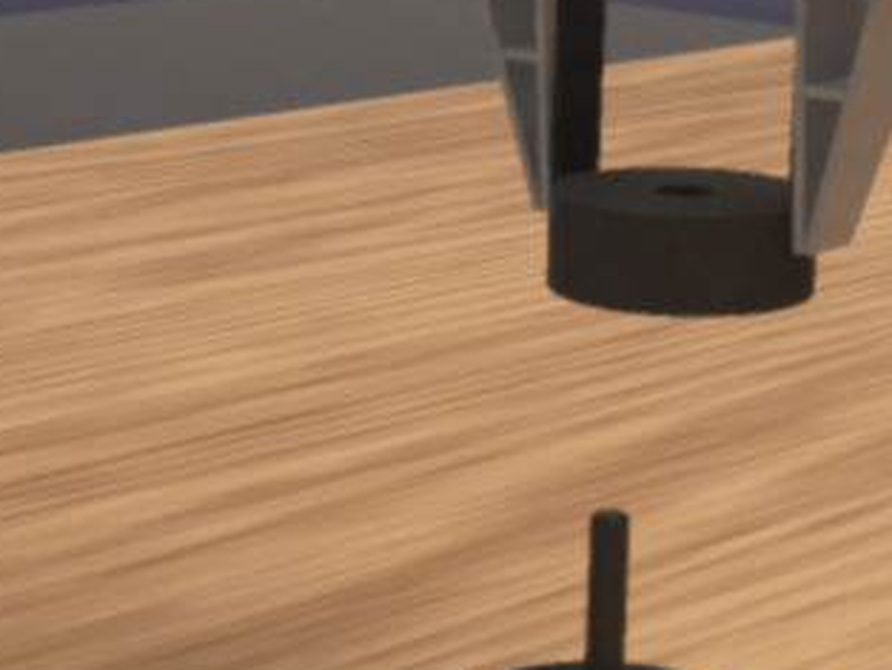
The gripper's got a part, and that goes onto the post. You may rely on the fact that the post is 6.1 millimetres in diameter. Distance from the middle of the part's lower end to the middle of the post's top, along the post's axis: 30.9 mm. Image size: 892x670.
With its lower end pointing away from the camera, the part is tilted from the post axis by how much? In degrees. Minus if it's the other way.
0
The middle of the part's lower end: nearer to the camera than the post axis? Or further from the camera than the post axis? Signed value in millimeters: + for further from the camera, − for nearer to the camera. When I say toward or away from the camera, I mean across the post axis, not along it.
14
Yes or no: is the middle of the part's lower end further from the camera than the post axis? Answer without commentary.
Yes
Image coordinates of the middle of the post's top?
(610, 512)
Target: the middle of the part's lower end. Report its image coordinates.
(680, 288)
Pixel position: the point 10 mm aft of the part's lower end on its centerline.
(682, 221)
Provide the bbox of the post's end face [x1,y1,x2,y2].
[595, 508, 625, 516]
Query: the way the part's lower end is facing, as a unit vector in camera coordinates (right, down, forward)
[-0.01, 0.95, 0.32]
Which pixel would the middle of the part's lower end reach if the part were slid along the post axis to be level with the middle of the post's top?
(671, 489)
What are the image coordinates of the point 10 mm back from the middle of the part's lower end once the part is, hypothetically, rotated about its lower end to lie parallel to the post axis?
(682, 221)
